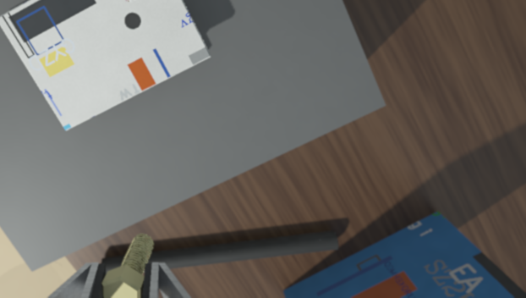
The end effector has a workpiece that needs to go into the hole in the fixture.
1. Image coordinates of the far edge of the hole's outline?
[130, 29]
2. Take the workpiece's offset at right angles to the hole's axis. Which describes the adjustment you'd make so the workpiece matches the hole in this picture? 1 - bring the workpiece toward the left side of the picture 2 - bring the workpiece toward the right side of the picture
1
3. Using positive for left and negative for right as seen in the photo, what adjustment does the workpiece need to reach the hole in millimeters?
+18.9 mm
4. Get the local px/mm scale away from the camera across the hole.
2.5
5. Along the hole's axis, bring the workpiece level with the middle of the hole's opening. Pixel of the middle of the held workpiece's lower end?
[152, 146]
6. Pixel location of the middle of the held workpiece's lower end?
[143, 242]
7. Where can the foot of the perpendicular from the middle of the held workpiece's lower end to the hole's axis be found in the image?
[110, 55]
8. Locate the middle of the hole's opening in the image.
[132, 21]
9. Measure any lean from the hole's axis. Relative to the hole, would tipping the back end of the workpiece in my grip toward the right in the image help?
Yes
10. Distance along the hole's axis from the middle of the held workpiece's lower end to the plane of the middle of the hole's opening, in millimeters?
Unclear when looking along the axis: about 68 to 87 mm. A side view would help.
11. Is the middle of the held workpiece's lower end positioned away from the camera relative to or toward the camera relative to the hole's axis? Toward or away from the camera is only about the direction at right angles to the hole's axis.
Away
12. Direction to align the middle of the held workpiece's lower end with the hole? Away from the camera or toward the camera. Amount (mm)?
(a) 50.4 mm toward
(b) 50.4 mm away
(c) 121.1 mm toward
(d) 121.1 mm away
a
